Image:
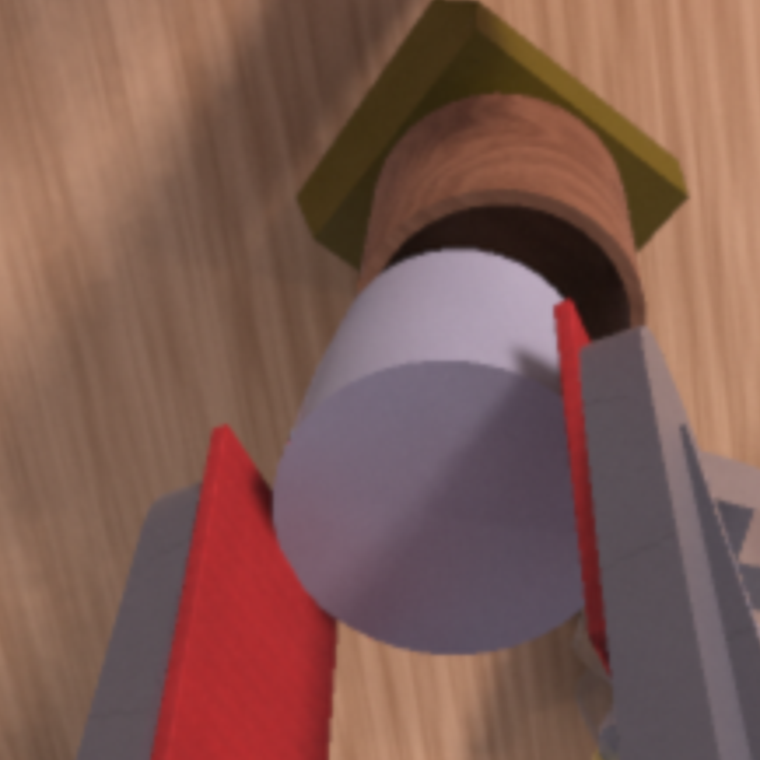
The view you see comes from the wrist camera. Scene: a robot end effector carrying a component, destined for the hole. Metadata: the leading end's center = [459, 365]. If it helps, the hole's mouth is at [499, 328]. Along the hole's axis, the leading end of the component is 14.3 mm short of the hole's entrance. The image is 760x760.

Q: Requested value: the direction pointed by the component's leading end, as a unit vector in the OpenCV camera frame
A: [0.05, -0.55, 0.84]

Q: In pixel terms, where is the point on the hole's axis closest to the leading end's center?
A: [499, 394]

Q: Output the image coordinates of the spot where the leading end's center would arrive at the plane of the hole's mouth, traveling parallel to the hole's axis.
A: [462, 302]

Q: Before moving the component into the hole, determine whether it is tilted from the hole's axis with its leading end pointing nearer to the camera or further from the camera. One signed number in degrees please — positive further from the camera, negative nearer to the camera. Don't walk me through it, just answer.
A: 0

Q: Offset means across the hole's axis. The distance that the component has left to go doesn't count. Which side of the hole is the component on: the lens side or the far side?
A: the lens side

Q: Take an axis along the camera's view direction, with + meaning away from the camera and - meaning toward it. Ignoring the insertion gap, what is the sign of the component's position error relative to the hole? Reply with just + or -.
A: -

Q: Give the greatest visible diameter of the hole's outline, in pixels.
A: 263 px

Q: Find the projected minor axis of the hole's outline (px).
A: 236 px

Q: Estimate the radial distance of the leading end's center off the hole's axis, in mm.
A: 4.9 mm
